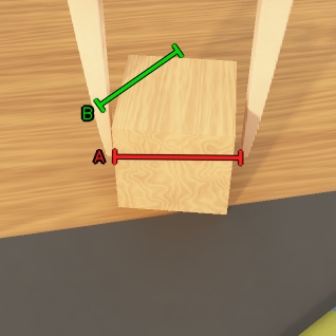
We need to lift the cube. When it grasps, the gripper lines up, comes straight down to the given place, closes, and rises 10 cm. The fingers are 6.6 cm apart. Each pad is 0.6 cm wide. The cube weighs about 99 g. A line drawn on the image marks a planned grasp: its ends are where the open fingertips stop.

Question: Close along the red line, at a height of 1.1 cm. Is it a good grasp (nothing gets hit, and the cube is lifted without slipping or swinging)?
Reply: Yes.
